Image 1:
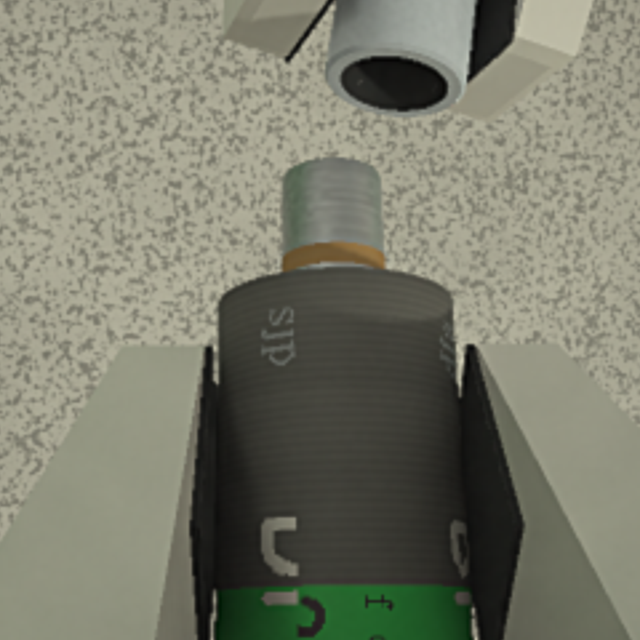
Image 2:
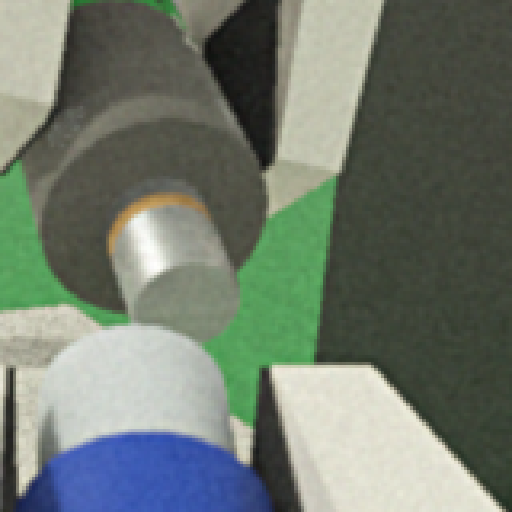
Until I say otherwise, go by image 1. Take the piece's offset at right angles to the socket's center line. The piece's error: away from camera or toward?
Toward the camera.
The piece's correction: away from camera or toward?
Away from the camera.
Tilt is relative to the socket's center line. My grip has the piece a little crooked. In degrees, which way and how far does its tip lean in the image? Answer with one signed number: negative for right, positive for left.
9°
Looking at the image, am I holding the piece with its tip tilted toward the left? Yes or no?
Yes
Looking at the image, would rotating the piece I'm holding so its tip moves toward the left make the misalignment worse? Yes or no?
Yes
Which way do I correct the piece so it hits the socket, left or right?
right
